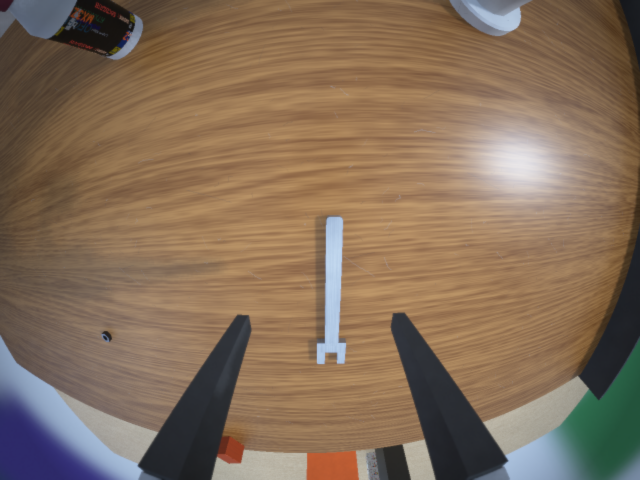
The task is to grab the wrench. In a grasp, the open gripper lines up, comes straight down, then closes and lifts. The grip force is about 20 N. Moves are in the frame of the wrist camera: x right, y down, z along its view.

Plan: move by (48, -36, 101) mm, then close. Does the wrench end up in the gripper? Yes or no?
No

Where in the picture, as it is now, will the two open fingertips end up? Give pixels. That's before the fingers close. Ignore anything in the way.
(329, 249) and (411, 248)

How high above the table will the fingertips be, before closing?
6 mm

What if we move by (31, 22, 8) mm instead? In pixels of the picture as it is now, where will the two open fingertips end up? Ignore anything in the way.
(306, 353) and (431, 345)

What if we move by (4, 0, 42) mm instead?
(270, 304) and (380, 302)

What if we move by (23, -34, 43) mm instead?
(296, 256) and (406, 254)

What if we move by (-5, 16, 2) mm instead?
(244, 346) and (380, 345)

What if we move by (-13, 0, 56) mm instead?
(252, 299) and (354, 299)

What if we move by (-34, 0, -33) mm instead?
(165, 336) and (332, 346)

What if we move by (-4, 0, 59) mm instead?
(265, 298) and (366, 297)

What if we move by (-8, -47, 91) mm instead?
(267, 238) and (355, 237)
